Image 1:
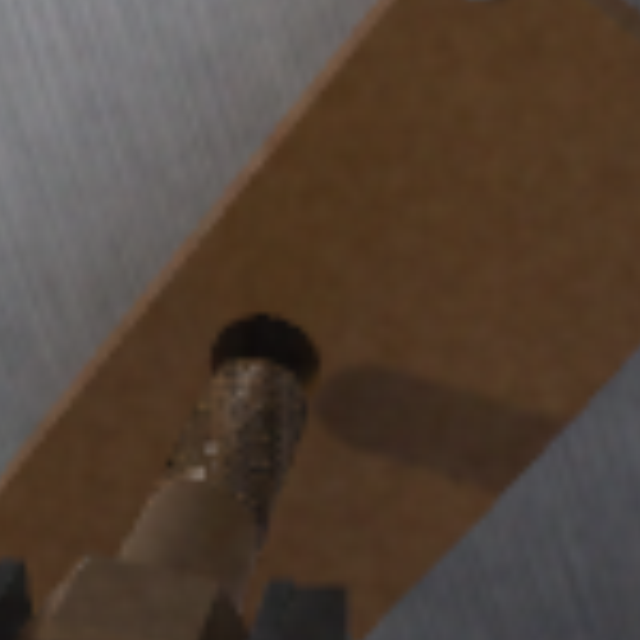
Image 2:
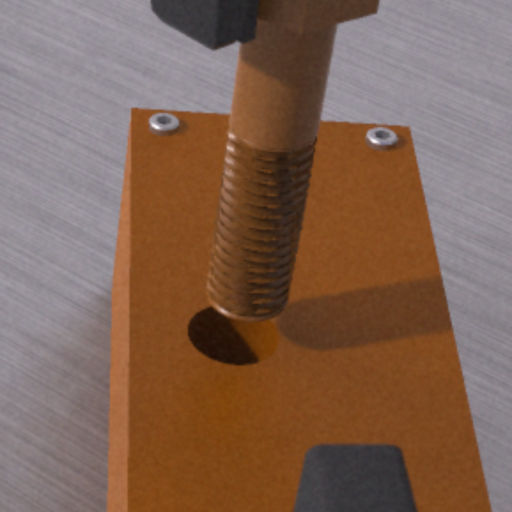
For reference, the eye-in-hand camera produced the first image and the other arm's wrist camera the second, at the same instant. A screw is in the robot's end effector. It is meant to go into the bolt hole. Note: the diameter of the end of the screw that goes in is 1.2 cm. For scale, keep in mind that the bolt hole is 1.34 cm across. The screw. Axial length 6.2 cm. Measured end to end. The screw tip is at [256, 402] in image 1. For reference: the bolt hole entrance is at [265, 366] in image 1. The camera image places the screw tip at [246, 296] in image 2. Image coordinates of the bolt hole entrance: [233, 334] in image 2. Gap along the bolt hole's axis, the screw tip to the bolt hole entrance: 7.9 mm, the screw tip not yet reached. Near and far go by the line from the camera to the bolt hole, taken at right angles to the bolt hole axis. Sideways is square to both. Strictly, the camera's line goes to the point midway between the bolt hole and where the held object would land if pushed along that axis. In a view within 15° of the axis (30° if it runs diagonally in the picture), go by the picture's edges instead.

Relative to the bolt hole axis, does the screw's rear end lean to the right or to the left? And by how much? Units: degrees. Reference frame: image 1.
1 degree left
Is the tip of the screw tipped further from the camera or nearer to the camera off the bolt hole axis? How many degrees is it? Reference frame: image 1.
1 degree nearer
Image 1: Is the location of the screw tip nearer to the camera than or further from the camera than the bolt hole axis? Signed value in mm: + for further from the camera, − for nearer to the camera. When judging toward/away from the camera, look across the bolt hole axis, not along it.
+0.9
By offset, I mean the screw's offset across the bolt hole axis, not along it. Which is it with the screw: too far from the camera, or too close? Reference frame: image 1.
Too far from the camera, 0.9 mm.
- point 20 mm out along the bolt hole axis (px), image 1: [236, 441]
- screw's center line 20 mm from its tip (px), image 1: [221, 484]
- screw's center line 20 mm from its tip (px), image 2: [264, 186]
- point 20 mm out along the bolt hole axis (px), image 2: [252, 227]
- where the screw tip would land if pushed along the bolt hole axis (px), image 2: [239, 337]
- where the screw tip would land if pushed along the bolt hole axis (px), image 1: [267, 374]
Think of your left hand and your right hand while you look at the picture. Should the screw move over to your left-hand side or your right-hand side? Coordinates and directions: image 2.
It should move over to the left-hand side.
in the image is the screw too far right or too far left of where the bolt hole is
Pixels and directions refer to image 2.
too far right
